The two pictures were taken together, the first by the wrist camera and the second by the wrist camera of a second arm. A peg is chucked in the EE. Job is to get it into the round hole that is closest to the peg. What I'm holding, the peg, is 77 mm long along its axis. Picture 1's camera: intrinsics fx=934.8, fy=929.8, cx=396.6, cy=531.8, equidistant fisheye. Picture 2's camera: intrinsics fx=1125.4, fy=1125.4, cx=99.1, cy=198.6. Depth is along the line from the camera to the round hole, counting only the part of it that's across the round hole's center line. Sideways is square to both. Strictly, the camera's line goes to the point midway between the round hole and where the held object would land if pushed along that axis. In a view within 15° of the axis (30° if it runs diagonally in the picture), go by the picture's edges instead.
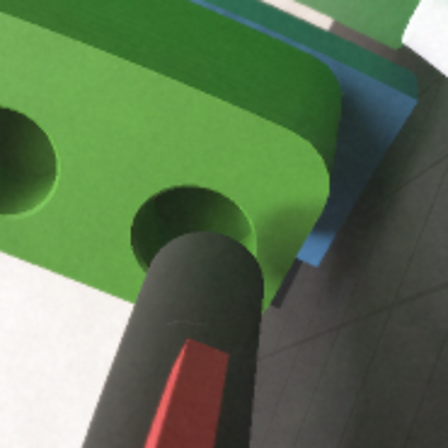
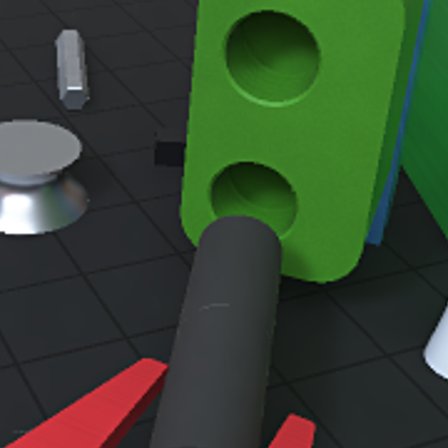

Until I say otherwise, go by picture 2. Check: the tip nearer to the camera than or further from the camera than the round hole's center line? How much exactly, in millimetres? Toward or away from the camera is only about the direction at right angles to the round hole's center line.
Further, 4 mm
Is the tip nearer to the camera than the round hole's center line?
No
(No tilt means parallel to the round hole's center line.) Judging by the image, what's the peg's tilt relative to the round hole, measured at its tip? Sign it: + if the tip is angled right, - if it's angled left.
-9°
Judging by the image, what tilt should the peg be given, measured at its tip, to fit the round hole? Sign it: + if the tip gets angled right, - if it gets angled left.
9°
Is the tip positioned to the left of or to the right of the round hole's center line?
Right
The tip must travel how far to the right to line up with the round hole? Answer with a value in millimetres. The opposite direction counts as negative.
-3
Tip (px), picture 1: (205, 286)
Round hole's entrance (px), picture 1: (193, 241)
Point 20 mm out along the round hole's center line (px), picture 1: (171, 300)
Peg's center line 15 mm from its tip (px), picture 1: (195, 324)
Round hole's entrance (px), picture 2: (252, 204)
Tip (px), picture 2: (239, 251)
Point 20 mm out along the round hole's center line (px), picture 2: (229, 246)
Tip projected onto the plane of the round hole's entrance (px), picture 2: (255, 220)
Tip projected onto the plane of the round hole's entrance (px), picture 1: (218, 245)
